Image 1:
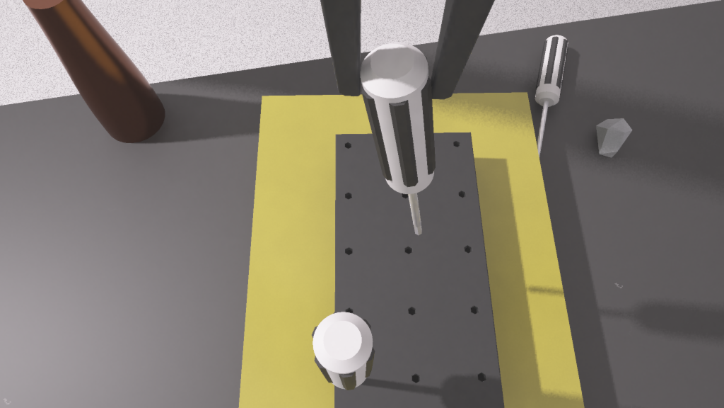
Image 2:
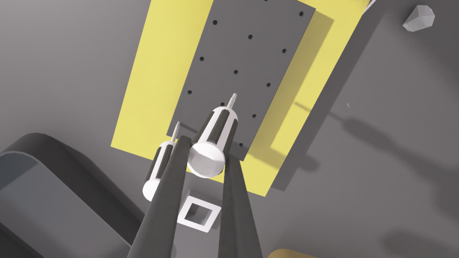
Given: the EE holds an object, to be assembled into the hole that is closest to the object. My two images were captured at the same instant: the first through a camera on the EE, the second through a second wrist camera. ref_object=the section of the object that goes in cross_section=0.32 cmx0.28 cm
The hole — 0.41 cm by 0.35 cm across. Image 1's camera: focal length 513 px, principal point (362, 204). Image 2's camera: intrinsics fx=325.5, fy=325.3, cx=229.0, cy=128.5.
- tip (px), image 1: (418, 232)
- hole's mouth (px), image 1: (408, 250)
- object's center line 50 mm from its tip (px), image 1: (410, 179)
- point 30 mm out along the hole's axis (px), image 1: (414, 228)
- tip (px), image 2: (234, 95)
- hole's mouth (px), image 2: (236, 72)
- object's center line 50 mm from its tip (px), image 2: (225, 117)
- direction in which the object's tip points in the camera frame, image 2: [0.13, -0.35, 0.93]
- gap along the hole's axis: 42 mm
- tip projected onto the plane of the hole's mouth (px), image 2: (233, 79)
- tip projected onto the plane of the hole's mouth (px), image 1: (409, 262)

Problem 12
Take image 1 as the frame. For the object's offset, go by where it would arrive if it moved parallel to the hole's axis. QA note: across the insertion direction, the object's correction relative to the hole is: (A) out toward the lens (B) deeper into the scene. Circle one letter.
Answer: B

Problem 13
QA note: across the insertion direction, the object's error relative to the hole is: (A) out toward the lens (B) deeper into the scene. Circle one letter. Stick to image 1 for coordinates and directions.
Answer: A

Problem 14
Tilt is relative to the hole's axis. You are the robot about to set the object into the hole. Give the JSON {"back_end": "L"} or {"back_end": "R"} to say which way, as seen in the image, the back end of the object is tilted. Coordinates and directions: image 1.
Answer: {"back_end": "L"}

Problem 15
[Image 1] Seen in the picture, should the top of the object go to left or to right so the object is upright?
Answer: right

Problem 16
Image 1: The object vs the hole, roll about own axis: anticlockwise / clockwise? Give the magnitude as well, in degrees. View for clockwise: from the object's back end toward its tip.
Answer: Unclear from this view: somewhere between 33° clockwise and 6° anticlockwise. A closer look or another angle would help.

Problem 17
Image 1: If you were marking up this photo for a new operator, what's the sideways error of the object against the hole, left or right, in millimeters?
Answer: Right, 2 mm

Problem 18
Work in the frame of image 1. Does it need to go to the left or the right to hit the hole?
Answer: left

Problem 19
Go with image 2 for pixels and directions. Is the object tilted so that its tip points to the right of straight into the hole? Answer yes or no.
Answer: yes

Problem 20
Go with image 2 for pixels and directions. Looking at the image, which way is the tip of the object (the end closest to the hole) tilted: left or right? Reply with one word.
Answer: right
